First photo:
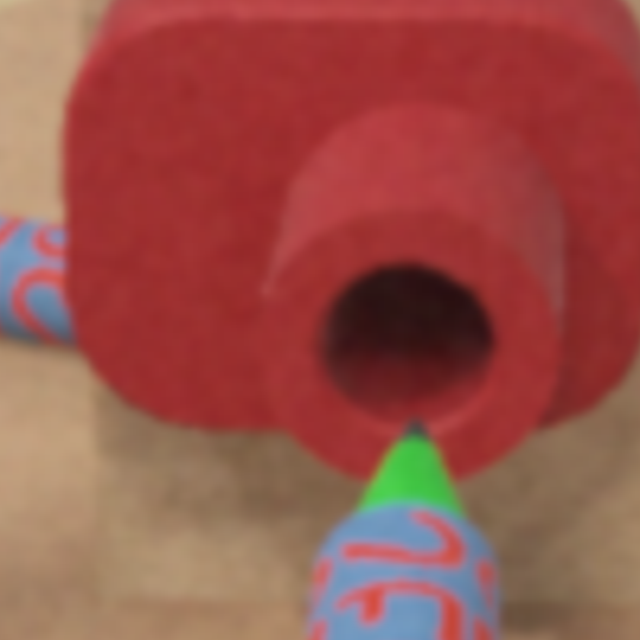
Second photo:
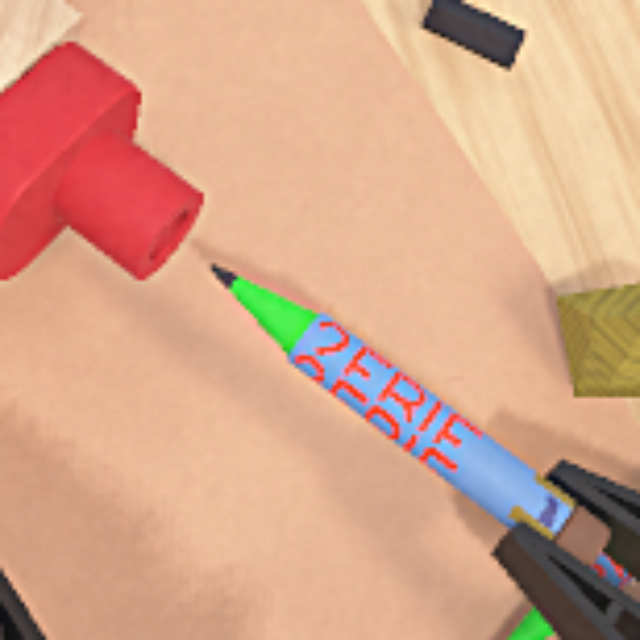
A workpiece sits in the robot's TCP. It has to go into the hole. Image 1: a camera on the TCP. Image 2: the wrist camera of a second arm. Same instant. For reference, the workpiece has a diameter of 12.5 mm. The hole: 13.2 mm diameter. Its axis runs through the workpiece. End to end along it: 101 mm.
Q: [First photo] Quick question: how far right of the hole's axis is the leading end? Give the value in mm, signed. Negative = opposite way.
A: 1

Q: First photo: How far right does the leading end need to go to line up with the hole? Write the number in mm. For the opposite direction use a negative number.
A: -1

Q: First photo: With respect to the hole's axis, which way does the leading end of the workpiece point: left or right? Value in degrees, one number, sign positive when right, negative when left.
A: -2

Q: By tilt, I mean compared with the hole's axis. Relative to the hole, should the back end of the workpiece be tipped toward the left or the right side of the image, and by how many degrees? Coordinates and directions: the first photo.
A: Toward the left side, 2 degrees

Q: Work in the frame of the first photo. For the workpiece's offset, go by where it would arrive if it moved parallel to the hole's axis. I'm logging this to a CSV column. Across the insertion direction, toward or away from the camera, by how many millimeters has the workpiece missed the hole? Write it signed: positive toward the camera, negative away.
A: -1

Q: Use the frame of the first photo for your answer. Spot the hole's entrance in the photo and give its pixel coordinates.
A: (408, 349)

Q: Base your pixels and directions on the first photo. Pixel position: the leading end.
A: (416, 425)

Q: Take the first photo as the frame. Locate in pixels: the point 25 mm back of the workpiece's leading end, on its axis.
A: (406, 587)

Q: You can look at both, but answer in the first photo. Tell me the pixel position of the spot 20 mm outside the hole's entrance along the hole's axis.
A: (392, 461)

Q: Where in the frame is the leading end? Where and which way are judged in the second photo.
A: (211, 266)

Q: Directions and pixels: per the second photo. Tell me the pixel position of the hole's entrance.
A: (170, 237)

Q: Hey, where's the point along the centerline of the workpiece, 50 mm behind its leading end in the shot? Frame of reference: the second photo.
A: (401, 408)

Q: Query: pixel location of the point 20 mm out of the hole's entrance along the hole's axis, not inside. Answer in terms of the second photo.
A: (244, 294)

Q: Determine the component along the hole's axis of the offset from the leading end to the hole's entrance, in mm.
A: 10 mm

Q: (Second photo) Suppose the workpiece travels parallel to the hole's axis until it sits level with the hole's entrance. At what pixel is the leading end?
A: (173, 237)

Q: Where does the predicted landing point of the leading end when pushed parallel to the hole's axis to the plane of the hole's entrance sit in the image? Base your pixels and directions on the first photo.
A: (423, 369)

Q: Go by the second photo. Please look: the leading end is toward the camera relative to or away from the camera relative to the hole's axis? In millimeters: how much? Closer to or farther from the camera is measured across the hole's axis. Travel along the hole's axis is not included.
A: away, 2 mm

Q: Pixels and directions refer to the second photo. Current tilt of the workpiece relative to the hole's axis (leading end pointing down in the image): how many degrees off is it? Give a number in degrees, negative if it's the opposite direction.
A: 1

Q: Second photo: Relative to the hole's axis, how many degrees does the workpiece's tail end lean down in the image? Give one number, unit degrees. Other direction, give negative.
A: -1
